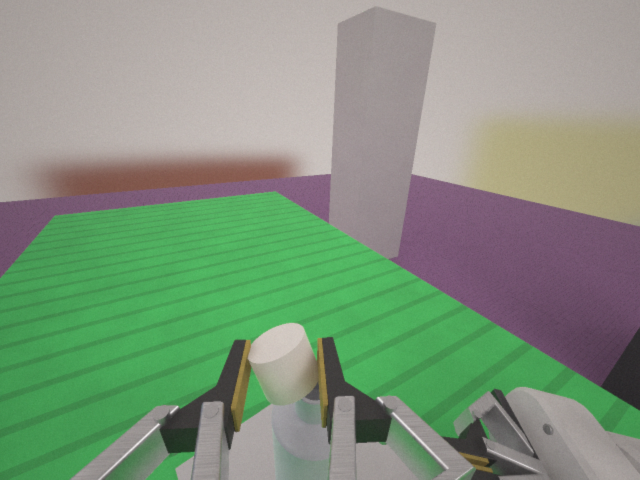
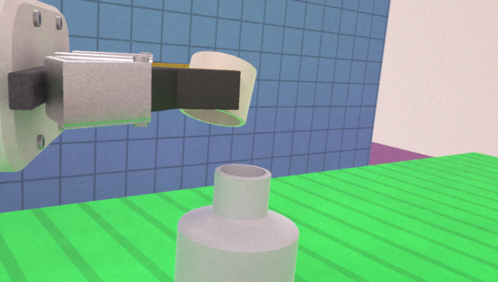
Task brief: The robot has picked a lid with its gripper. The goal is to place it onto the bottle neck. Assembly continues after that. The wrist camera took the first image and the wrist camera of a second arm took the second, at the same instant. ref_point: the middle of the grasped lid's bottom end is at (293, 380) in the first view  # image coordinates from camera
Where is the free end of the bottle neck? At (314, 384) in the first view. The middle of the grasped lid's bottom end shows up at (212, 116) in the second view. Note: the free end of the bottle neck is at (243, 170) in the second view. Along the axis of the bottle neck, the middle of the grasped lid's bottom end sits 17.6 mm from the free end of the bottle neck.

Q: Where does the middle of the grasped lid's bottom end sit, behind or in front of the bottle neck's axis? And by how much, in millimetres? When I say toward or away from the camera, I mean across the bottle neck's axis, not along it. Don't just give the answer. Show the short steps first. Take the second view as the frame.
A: The second view: bottom at (212, 116), bottle neck at (243, 170)
The first view: bottom at (293, 380), bottle neck at (314, 384)
Let g be the gap along the axis, d the offset away from the second view's camera, and s the offset to the right in the second view
s ≈ -12.9 mm
In the second view it looks 19.0 mm out along the axis: 0.97 g + 0.25 d + 0.01 s = 19.0
In the first view it looks -9.6 mm across the axis (right is positive): -1.0 d + 0.08 s = -9.6
Solving: g = 17.5 mm, d = 8.6 mm
=> 8.6 mm behind
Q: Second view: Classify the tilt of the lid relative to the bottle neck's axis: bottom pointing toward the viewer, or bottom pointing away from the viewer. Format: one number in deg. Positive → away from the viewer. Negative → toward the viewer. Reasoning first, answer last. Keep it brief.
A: If it were straight, the lid would be seen about 82° from end-on
It's seen about 103° from end-on
Its top leans 103 - 82 = 21° away from the viewer, so its bottom points toward the viewer
=> -21
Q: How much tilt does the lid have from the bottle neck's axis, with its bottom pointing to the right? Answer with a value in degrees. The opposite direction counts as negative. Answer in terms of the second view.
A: -8
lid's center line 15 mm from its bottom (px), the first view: (280, 352)
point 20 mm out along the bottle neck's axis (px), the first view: (315, 355)
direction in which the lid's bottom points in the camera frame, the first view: [0.33, 0.92, 0.21]
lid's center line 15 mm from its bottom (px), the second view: (221, 79)
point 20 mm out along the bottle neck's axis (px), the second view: (247, 116)
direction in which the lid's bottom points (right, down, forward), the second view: [-0.21, 0.96, -0.20]
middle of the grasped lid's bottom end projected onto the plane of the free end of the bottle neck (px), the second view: (208, 162)
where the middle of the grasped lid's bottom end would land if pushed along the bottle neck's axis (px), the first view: (293, 407)
